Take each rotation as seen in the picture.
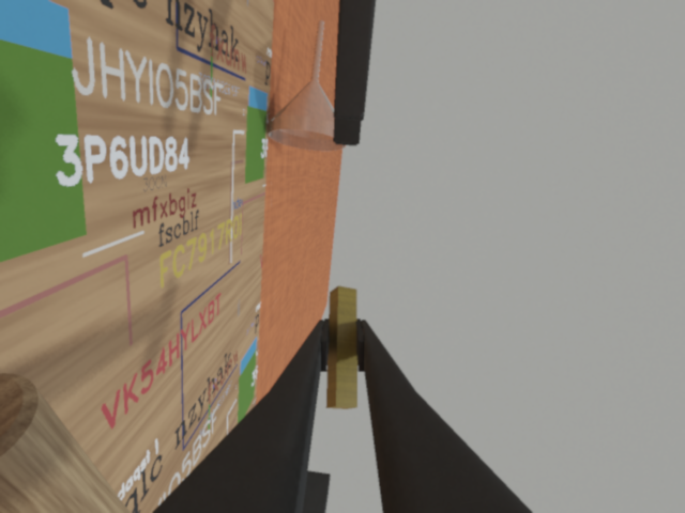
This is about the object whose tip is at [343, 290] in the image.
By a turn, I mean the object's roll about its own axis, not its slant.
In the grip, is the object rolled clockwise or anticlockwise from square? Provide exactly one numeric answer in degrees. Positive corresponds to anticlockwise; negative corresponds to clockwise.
-26

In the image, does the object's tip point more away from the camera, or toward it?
away
